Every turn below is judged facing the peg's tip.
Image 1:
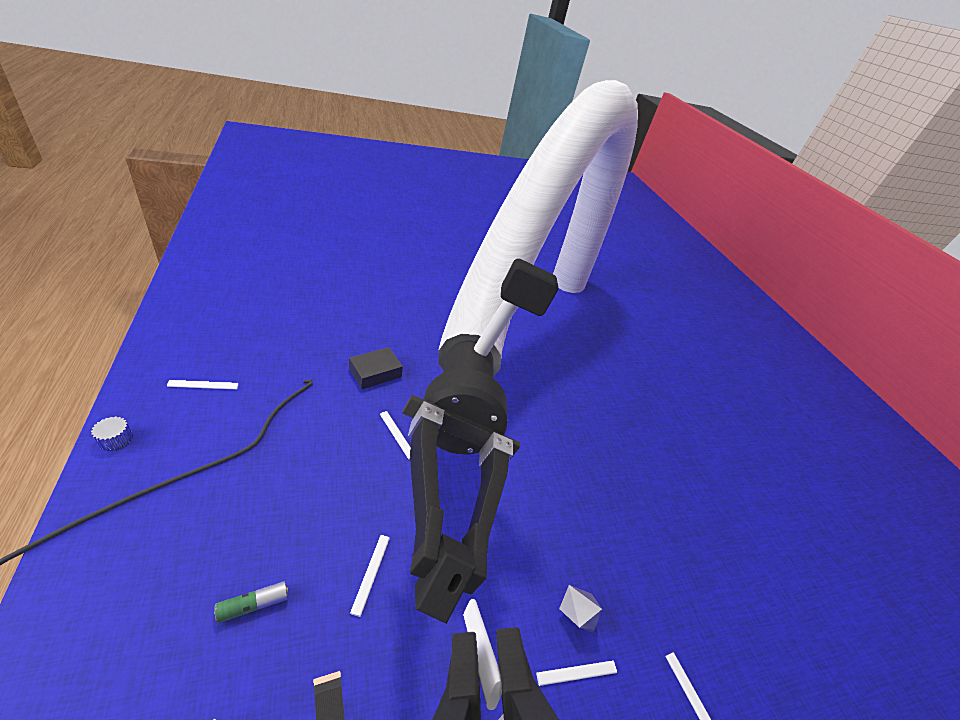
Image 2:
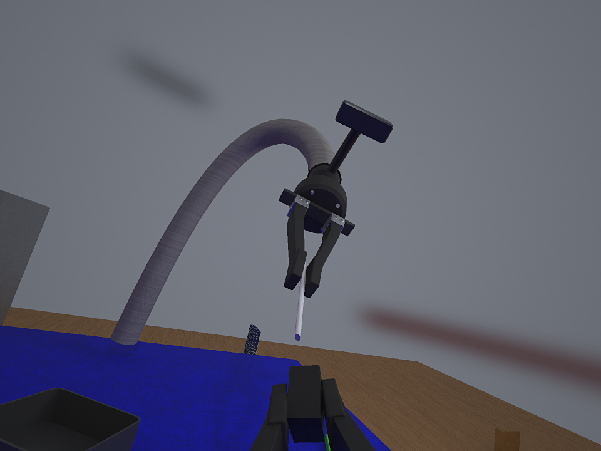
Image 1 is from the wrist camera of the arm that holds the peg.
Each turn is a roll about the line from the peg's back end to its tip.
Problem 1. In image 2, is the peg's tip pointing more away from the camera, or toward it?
toward
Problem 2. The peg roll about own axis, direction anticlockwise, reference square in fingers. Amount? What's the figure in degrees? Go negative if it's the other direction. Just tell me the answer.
32
